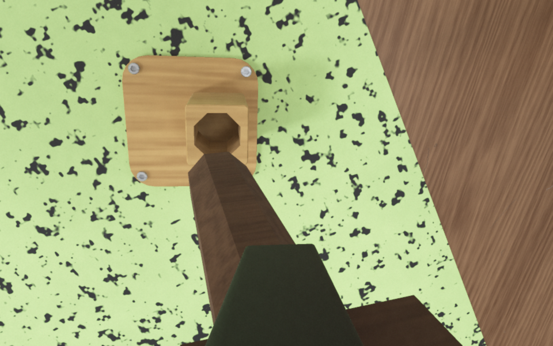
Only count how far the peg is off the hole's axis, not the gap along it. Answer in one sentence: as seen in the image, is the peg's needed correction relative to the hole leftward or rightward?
Its needed correction is leftward.
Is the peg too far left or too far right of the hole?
right
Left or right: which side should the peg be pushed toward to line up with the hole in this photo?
left
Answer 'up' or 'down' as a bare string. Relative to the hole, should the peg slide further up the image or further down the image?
up
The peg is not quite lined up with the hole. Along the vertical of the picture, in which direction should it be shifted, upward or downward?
Upward
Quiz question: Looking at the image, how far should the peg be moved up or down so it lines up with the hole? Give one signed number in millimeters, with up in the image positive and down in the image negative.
+1.1 mm
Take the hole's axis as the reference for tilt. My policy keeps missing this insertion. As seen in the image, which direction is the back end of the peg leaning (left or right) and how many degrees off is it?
Right, 8 degrees
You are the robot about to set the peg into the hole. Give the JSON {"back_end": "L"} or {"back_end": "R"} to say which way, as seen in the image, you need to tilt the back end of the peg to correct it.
{"back_end": "L"}
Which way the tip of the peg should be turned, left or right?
It should be turned to the right.
